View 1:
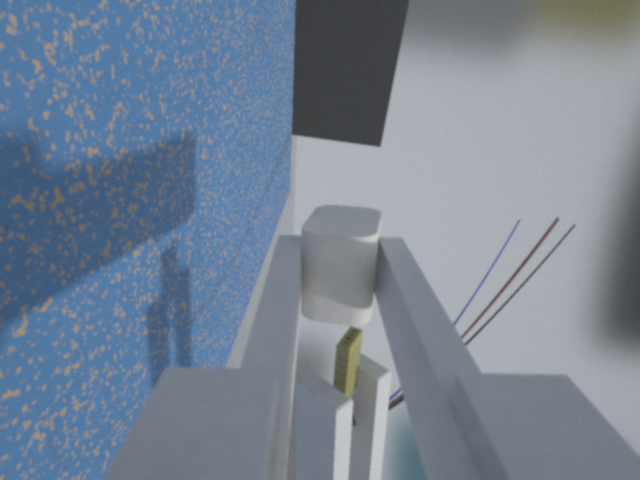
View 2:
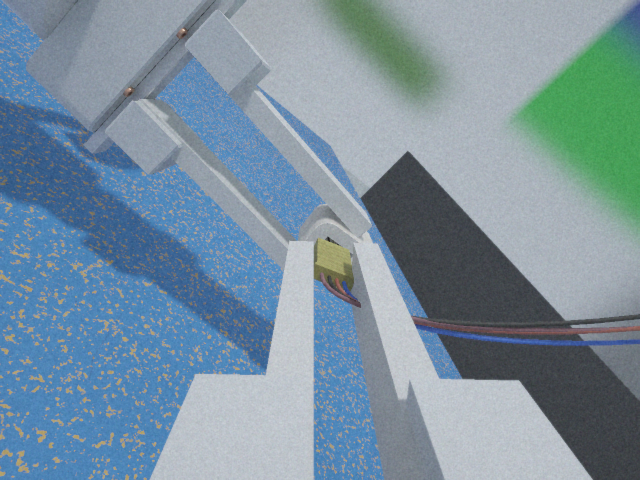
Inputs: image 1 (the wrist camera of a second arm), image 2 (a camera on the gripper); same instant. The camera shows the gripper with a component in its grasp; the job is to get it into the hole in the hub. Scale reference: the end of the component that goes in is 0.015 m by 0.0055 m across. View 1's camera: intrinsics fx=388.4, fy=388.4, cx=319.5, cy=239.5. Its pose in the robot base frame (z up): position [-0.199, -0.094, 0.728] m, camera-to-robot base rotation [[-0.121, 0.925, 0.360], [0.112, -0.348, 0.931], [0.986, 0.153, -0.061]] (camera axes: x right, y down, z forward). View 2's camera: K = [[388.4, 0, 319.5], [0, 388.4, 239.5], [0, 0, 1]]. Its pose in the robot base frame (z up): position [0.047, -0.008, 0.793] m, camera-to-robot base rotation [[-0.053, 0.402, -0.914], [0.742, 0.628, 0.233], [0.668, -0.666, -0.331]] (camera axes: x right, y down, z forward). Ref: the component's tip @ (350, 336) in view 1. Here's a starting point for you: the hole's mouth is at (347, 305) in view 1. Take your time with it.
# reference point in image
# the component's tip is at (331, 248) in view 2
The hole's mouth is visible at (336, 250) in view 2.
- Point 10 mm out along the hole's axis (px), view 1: (346, 326)
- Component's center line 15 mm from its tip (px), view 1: (347, 367)
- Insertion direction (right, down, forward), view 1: [0.02, -0.94, -0.35]
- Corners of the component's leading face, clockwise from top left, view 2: (317, 237), (349, 249), (344, 259), (313, 247)
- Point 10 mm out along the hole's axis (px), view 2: (338, 258)
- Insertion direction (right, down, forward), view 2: [-0.01, -0.33, 0.94]
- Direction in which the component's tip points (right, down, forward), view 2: [0.01, -0.36, 0.93]
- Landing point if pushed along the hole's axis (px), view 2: (330, 240)
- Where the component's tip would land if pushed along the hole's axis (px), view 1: (351, 313)
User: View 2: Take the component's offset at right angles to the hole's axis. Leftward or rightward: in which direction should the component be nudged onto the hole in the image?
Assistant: Rightward
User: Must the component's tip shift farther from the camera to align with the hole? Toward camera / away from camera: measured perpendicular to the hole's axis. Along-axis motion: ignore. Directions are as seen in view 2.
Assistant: Yes
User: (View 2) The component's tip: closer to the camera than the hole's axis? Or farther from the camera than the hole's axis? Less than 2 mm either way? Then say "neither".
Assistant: Closer
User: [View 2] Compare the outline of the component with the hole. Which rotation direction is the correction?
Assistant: Clockwise
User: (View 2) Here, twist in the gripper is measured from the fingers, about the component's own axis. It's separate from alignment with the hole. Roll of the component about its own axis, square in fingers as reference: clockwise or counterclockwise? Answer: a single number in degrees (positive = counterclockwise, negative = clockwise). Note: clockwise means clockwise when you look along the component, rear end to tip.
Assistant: -21
